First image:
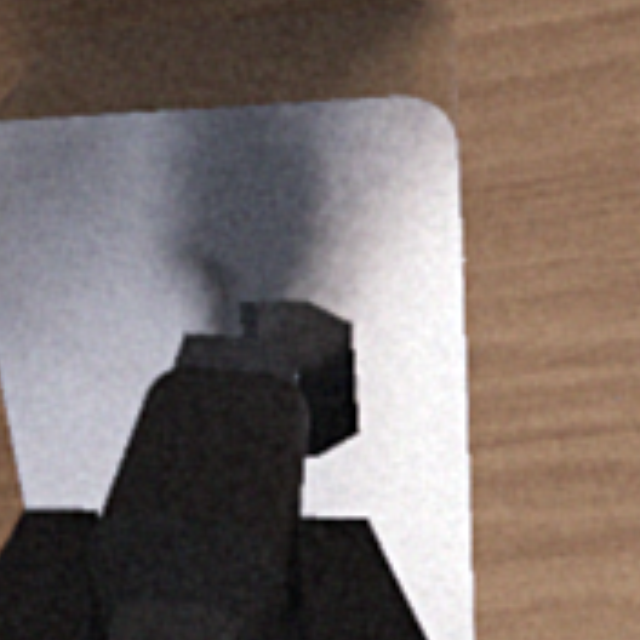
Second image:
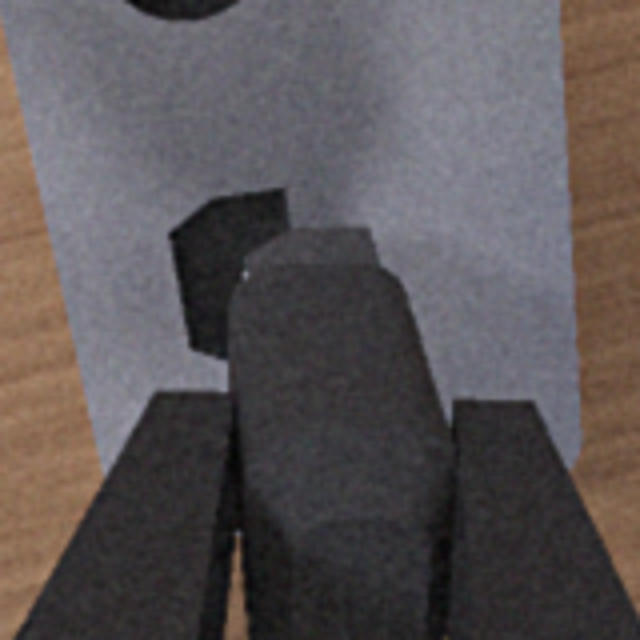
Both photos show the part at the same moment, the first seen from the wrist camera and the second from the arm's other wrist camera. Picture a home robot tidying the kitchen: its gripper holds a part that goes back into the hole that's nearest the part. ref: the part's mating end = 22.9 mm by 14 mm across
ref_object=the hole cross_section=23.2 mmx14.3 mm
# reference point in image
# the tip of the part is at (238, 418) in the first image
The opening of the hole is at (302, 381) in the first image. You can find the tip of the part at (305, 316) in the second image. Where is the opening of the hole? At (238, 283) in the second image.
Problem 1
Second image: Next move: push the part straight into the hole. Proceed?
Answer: No. Twist the part 7.9 degrees counterclockwise, as seen from its rear end. Move the part 7.1 mm left. Then slide it straight in.

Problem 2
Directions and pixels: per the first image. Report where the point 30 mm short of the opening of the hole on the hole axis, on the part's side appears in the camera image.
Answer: (277, 507)

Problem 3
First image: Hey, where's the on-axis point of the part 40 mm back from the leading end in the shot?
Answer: (187, 613)

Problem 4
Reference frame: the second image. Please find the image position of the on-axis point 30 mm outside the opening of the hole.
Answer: (256, 421)

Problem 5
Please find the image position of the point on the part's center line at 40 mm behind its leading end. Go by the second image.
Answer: (346, 531)

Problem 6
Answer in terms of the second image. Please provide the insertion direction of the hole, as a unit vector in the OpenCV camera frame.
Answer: [-0.12, -0.46, 0.88]

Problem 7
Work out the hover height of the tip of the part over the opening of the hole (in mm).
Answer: 9.8 mm

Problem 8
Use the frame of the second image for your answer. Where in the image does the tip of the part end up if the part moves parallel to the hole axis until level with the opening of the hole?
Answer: (297, 275)

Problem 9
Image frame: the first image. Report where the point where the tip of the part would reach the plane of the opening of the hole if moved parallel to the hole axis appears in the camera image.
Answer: (247, 380)
